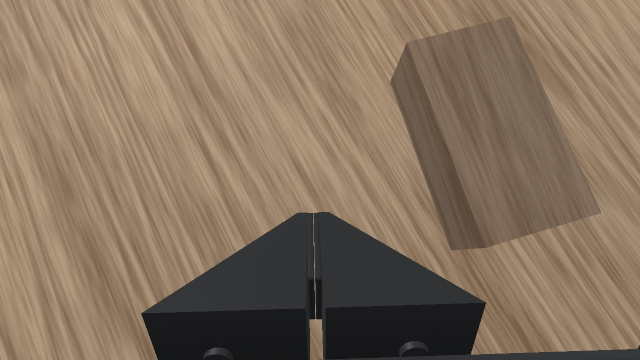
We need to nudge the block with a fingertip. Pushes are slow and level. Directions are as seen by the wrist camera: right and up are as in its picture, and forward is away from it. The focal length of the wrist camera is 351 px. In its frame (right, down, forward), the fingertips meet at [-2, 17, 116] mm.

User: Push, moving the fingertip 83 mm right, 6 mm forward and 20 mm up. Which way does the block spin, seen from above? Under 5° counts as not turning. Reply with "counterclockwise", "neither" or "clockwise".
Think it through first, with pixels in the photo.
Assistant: The push goes from [313, 231] to [552, 171].
In the photo, it goes mostly right.
The center of mass is at [479, 137].
The push's line passes below the center of mass.
Pushing right, below the center of mass, turns it counterclockwise.
Answer: counterclockwise
